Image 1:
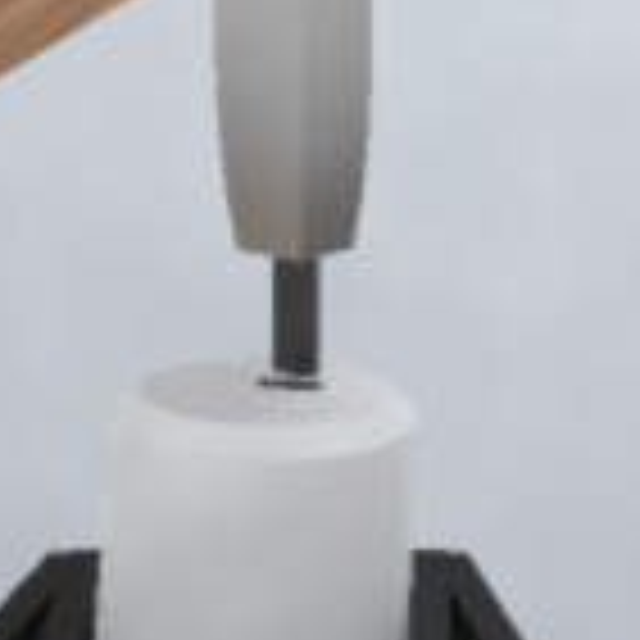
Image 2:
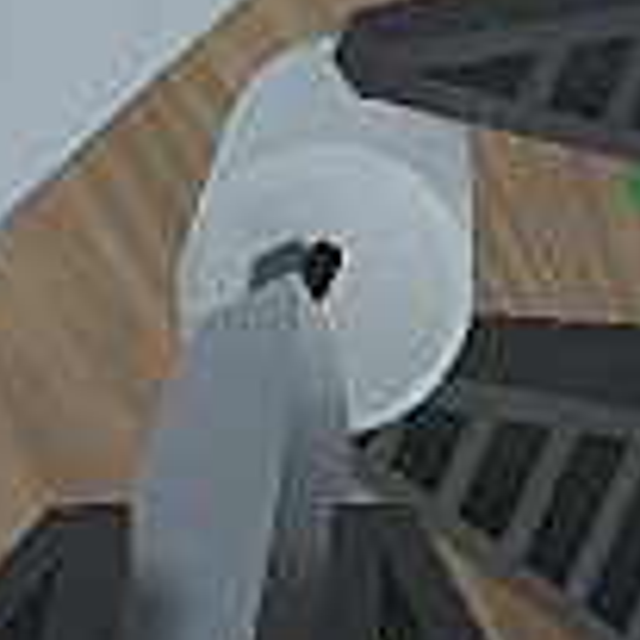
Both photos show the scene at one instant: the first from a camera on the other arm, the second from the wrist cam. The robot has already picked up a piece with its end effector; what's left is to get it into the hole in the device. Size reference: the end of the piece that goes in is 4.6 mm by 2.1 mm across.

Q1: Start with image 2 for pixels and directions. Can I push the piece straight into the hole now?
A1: Not yet. Swing the piece's tail end 2° left and 4° to the near side, pivoting on its tip. Roll it 35° counterclockwise, as seen from its tail end. Shift the piece 3.1 mm right and 0.9 mm to the far side. Then slide it straight in.

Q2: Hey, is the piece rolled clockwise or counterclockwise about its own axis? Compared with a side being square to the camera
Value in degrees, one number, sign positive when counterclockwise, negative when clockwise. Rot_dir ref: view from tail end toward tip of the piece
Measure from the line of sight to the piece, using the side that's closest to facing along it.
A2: 35
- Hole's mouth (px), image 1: (290,384)
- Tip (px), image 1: (296,371)
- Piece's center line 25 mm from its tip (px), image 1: (292,65)
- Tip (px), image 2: (279,258)
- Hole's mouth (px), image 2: (315,274)
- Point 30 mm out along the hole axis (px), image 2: (278,490)
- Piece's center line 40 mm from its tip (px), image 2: (226,623)
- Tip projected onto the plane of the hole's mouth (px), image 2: (279,256)
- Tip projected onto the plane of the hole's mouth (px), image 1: (296,374)

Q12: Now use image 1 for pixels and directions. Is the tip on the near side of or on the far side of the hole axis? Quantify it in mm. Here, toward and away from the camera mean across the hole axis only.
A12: Far side, 3.2 mm

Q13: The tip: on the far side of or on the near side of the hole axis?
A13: Far side
